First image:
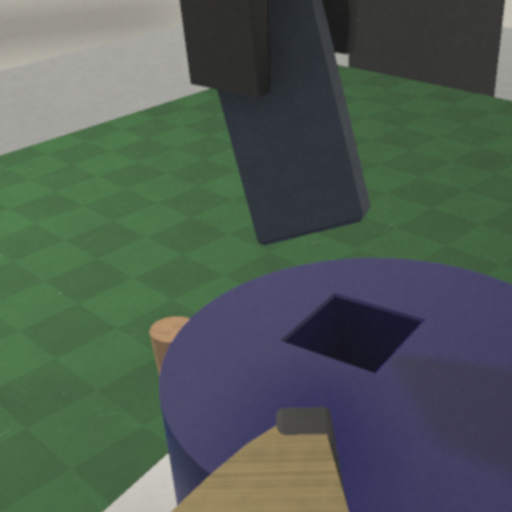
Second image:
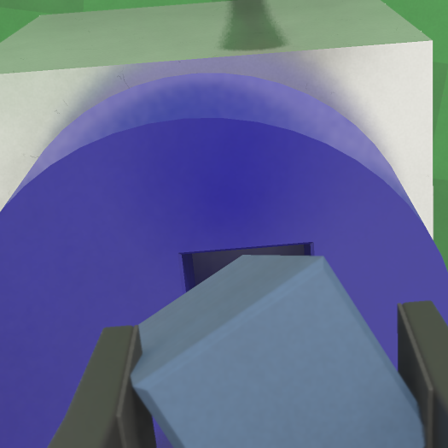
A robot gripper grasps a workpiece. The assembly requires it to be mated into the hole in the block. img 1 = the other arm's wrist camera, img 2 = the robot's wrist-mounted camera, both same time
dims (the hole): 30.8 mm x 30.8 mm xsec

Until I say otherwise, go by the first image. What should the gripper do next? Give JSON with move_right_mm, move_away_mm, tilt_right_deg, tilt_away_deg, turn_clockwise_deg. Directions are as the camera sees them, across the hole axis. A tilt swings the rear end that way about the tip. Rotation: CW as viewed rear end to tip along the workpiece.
{"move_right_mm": 10.3, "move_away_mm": 1.0, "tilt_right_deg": 14, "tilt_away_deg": -21, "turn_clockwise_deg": 26}
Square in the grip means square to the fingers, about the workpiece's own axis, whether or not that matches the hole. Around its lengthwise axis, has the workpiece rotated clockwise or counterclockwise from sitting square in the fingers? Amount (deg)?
counterclockwise, 29°
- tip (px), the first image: [318, 228]
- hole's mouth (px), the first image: [353, 329]
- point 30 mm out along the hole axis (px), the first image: [354, 241]
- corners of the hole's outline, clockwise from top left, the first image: [283, 340], [335, 294], [422, 319], [374, 371]
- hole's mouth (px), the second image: [251, 308]
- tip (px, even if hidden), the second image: [221, 353]
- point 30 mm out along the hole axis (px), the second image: [254, 373]
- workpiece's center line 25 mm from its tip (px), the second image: [241, 370]
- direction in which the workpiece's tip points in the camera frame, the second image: [-0.20, 0.04, 0.98]
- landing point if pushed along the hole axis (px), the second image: [223, 279]
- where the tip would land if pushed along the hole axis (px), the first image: [319, 331]
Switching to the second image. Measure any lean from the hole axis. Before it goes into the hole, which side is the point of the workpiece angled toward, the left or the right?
It's angled toward the left.
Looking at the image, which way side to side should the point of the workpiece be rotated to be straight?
Right
